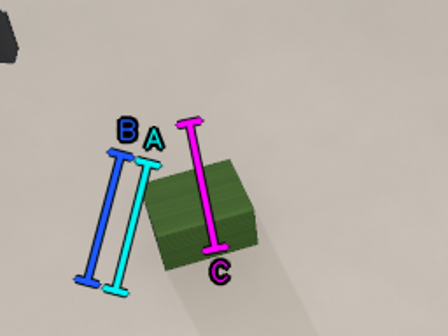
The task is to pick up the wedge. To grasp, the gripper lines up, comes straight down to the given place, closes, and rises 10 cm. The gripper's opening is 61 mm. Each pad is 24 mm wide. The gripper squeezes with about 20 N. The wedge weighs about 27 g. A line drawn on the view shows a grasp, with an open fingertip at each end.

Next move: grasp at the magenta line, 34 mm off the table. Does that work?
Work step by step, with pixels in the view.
Open fingertips: (189, 122) and (215, 248)
Way in: clear.
Between the pads: nothing. They close 4 mm short of it.
Answer: No.
